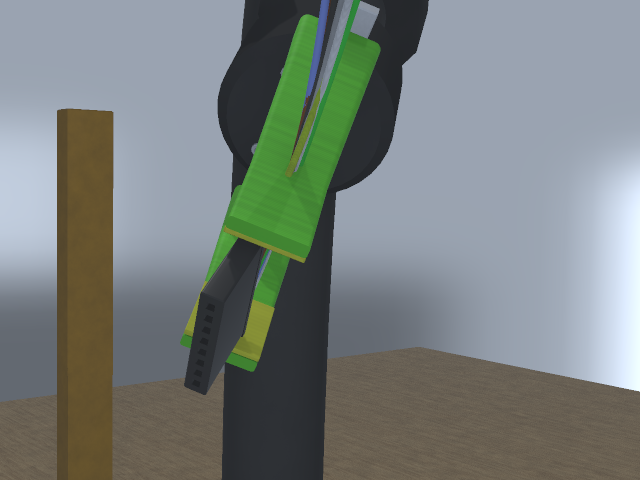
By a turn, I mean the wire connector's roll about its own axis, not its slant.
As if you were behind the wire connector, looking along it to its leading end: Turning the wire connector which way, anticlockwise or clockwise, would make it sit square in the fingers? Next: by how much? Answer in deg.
Anticlockwise, 7.2°

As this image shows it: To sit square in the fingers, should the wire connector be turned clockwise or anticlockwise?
Clockwise

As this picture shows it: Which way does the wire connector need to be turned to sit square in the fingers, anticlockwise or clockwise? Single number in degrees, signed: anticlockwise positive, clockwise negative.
-7.2

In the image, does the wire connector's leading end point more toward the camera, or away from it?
Toward

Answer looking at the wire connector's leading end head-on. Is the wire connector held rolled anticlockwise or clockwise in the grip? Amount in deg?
Anticlockwise, 7.2°
